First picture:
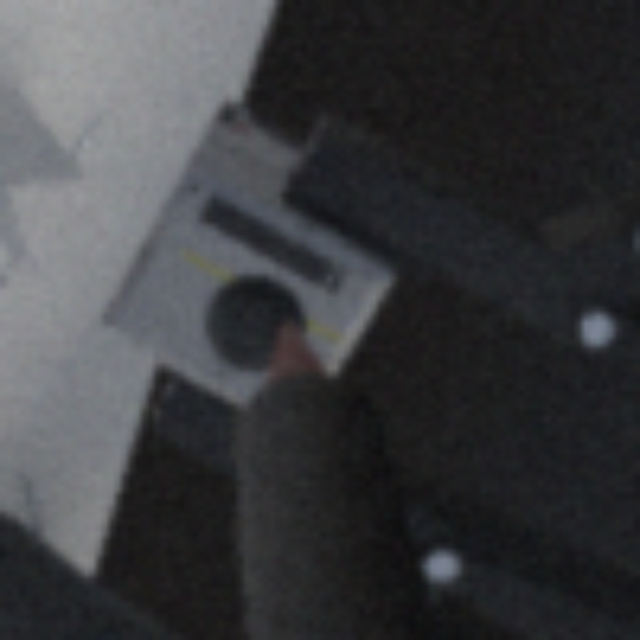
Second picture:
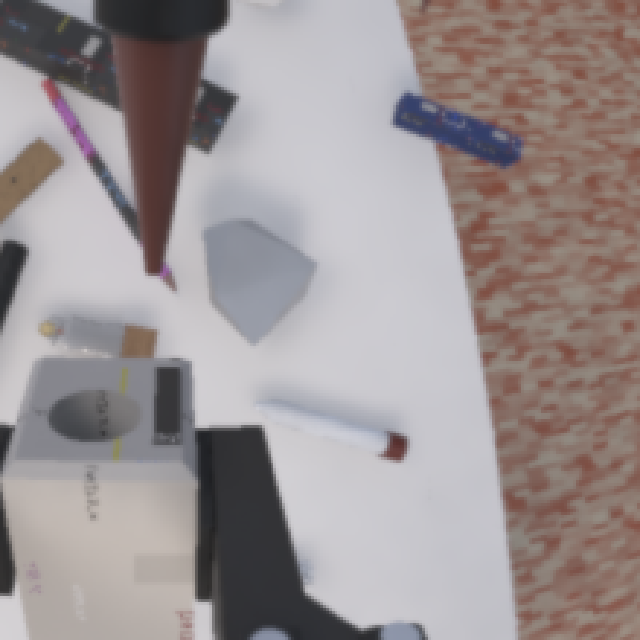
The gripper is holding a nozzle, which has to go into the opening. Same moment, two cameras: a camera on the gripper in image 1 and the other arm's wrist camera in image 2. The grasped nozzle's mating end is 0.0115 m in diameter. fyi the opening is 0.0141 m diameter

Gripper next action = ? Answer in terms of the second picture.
Tilt the nozzle's rear end 7° farther from the camera, pivoting on its tip. Shift the nozzle 9 mm left and 3 mm farther from the camera. Then slide it straight in.
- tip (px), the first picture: (289, 331)
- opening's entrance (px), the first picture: (255, 324)
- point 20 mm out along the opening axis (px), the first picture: (242, 372)
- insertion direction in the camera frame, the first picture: [-0.05, -0.31, 0.95]
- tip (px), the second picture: (153, 272)
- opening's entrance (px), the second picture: (94, 414)
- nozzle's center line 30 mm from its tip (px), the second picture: (159, 51)
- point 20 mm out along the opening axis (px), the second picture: (88, 295)
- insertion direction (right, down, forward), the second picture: [0.00, 0.91, 0.41]
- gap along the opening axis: 24 mm
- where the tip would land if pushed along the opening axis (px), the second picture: (155, 423)
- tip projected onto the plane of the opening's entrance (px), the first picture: (301, 276)
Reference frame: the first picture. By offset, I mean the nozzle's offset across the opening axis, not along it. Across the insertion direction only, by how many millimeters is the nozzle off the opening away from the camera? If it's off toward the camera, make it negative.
-8 mm
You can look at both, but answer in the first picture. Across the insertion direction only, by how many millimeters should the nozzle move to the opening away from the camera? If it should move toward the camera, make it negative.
+8 mm
